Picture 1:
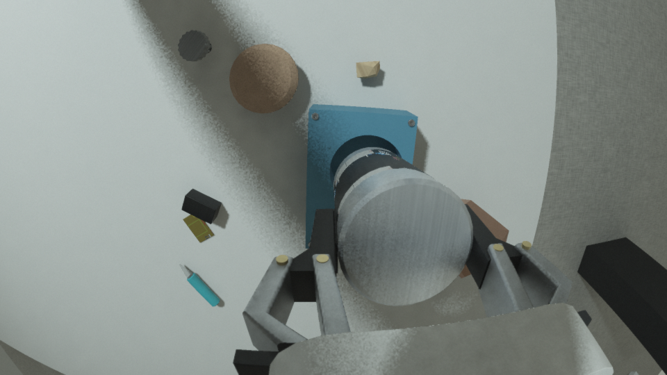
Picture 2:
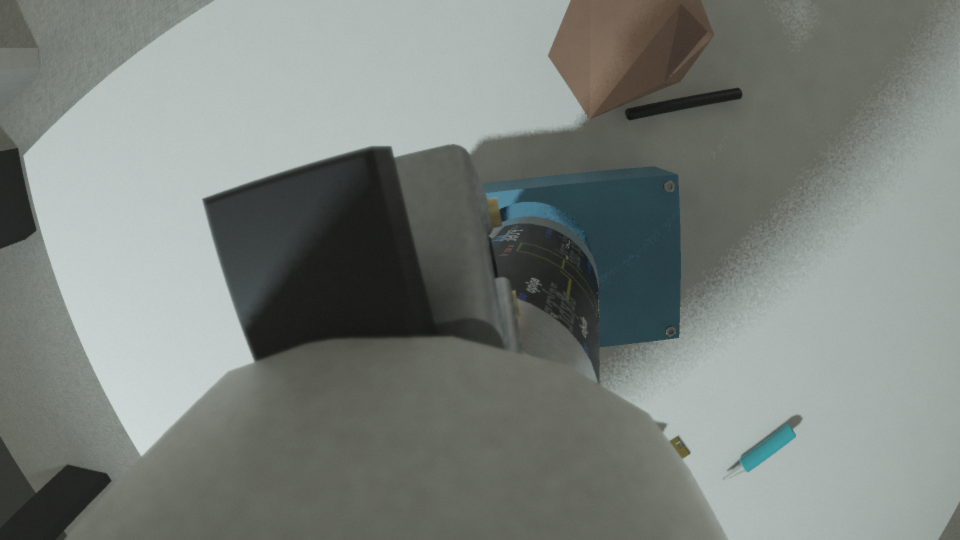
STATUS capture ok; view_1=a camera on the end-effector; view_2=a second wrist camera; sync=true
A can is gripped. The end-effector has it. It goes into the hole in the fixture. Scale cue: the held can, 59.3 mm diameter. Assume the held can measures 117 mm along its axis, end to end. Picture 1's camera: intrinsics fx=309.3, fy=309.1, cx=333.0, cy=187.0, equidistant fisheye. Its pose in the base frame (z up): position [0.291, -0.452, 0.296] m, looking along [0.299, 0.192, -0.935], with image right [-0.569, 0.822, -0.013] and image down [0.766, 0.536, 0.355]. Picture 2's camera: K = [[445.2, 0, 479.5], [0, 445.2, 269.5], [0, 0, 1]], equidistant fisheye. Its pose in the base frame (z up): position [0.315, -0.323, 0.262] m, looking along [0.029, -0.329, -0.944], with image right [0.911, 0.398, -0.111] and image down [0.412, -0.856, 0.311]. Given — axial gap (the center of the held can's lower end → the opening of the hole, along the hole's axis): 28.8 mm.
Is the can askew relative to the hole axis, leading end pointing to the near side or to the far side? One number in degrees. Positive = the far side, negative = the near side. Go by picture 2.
0
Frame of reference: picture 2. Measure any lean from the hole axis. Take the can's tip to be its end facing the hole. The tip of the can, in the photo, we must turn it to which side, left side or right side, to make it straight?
left
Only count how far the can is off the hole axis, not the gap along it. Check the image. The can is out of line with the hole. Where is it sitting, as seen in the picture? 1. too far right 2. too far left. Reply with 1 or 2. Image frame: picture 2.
1
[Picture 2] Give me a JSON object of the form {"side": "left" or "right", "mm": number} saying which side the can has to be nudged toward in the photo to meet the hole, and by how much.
{"side": "left", "mm": 1.1}
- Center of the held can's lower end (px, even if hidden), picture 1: (371, 185)
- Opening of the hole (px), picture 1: (367, 171)
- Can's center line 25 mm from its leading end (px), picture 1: (376, 193)
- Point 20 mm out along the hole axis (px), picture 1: (369, 179)
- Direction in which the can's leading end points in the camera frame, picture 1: [-0.02, -0.23, 0.97]
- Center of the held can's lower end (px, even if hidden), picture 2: (531, 280)
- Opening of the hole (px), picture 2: (529, 264)
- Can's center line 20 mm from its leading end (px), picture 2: (525, 296)
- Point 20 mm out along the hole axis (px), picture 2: (529, 276)
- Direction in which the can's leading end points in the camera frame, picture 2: [0.24, -0.30, 0.92]
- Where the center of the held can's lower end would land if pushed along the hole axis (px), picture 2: (531, 261)
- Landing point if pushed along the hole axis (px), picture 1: (368, 173)
